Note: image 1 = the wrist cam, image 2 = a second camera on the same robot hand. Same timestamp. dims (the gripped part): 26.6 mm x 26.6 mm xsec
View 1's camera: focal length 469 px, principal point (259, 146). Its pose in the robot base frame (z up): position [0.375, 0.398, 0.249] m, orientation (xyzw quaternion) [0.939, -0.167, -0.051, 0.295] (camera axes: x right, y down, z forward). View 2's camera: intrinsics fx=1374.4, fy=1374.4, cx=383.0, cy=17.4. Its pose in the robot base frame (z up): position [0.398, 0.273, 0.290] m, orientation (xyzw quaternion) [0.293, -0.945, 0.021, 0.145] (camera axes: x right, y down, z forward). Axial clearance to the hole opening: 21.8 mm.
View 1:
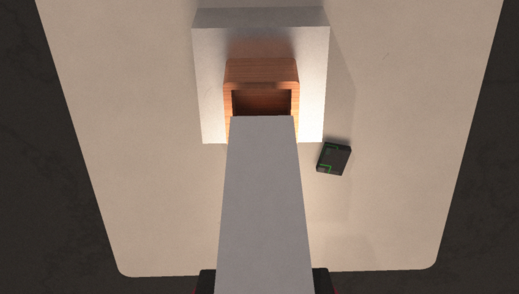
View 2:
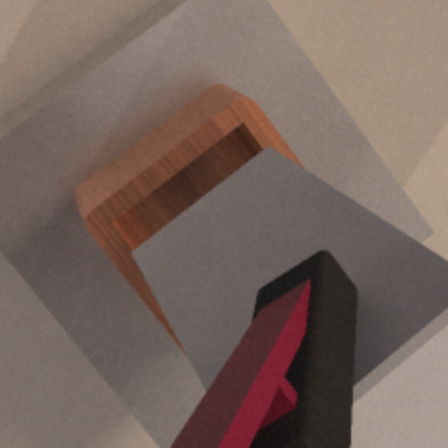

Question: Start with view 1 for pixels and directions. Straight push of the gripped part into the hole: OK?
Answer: Yes. It's lined up and straight, so guide it straight in.
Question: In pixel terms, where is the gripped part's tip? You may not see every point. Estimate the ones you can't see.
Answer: (262, 140)
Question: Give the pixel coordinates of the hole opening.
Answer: (261, 115)
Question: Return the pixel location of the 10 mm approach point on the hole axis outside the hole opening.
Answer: (261, 126)
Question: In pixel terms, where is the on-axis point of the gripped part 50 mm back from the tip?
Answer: (263, 220)
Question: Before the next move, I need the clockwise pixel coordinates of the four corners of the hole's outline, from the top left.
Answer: (231, 89), (291, 88), (290, 139), (233, 140)
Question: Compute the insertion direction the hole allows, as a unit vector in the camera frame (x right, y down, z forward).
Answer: [0.00, -0.57, 0.82]
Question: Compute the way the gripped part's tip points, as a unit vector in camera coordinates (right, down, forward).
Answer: [0.00, -0.57, 0.82]
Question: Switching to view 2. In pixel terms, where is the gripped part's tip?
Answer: (249, 262)
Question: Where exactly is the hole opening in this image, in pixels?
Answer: (226, 234)
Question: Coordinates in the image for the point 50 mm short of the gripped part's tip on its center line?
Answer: (328, 350)
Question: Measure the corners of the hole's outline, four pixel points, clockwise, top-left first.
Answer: (111, 223), (243, 121), (335, 245), (208, 347)
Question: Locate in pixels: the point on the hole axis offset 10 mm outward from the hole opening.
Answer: (236, 246)
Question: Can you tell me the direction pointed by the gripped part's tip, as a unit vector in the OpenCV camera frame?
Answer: [-0.29, -0.04, 0.96]
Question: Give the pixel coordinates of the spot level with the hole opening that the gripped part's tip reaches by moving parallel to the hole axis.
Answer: (225, 235)
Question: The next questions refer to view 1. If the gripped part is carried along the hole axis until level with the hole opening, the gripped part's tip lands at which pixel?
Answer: (261, 115)
